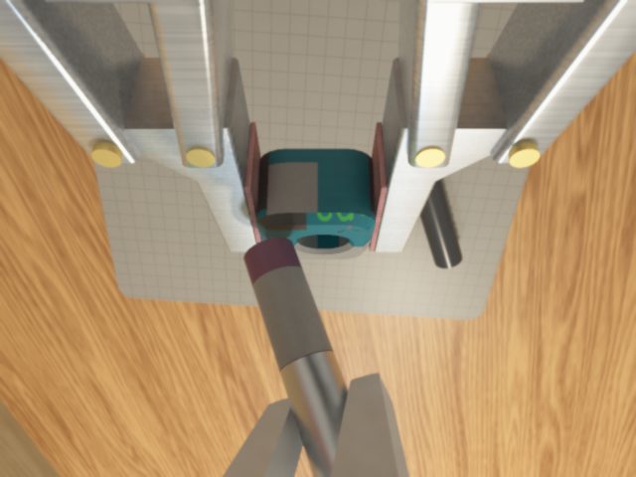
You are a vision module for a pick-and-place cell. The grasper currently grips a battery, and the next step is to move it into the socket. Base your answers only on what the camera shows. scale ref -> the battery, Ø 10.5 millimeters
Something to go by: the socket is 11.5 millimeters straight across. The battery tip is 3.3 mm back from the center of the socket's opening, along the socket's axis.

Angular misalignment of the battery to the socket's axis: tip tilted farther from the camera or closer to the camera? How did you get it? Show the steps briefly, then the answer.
If it were straight, the battery would be seen about 72° from end-on
It's seen about 63° from end-on
Its back end leans 72 - 63 = 9° closer to the camera, so its tip points farther from the camera
Answer: Farther
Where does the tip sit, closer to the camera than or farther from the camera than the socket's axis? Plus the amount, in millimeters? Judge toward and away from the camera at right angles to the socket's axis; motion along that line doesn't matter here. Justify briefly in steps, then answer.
Tip at x=268, y=250, socket at x=323, y=245
Gap along the axis ≈ 3.3 mm
Pushed straight in, it lands at x=268, y=234
Its miss has a component of 9.6 px closer to the camera
Scale that way ≈ 1.58 px/mm
Offset = 9.6 / 1.58 = 6.1 mm
Answer: 6.1 mm closer
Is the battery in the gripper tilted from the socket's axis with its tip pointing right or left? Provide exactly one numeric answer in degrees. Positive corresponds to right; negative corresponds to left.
-19
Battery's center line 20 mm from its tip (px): x=299, y=341
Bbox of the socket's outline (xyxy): [297, 236, 349, 253]
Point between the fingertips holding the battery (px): x=330, y=398
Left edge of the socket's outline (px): x=297, y=244
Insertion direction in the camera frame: [0.00, -0.94, 0.34]
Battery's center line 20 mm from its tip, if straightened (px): x=264, y=350
